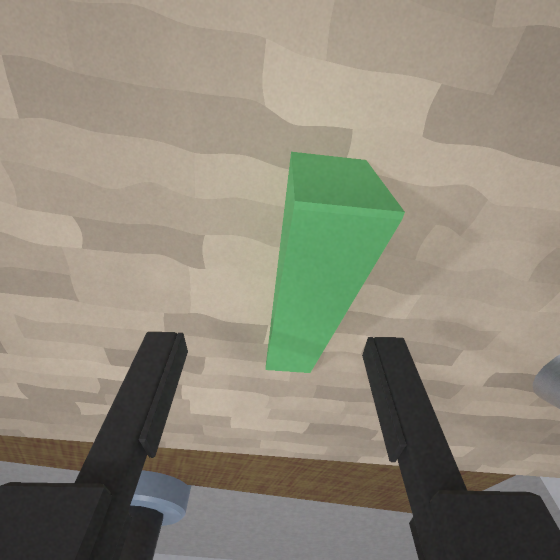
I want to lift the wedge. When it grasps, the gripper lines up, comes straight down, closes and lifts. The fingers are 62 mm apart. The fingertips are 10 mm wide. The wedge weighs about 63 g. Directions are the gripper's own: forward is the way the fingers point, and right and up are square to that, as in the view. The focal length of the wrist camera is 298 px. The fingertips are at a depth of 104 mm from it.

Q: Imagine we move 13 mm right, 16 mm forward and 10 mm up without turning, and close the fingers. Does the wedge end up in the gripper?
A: Yes.

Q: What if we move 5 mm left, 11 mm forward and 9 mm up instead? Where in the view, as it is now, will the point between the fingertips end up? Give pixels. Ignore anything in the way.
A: (261, 302)

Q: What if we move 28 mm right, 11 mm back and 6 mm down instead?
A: (359, 382)

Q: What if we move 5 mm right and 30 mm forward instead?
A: (289, 289)

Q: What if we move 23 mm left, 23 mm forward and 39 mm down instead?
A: (227, 357)
